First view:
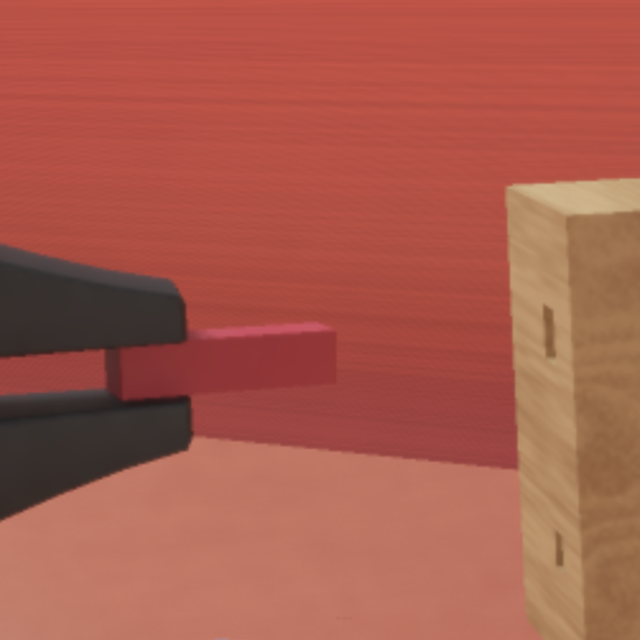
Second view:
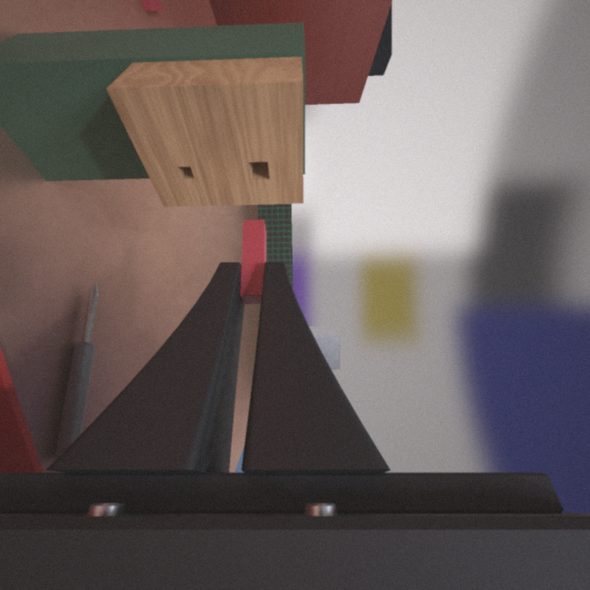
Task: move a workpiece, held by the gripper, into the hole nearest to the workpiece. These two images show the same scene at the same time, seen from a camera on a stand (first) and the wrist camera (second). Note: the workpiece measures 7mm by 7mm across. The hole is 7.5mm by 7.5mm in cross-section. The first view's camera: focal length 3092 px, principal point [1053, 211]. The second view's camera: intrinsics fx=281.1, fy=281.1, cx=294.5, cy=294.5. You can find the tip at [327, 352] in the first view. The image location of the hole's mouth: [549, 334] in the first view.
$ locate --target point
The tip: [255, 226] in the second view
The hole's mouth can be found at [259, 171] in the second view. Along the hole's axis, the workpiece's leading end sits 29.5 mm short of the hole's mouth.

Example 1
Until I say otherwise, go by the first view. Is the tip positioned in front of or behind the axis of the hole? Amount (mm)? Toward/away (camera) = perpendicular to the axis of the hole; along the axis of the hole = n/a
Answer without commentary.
3.0 mm in front

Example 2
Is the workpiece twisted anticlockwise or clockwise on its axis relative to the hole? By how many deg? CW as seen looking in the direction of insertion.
1.6° clockwise

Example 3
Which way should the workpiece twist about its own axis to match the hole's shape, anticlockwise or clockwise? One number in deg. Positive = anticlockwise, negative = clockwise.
+1.6

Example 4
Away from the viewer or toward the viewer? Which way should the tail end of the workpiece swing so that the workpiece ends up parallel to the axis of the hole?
away

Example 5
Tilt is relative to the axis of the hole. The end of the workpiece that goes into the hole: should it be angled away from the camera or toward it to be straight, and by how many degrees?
Toward the camera, 12.7°
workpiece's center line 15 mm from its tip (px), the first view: [213, 360]
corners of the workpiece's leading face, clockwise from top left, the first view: [318, 322], [336, 329], [337, 383], [318, 375]
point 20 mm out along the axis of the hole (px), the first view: [398, 346]
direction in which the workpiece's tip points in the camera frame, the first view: [0.85, -0.05, 0.53]
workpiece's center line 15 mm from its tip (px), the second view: [254, 263]
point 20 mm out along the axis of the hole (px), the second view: [255, 201]
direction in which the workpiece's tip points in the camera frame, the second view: [-0.04, -0.92, 0.40]
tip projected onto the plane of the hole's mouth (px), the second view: [261, 178]
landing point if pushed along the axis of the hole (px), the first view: [553, 335]
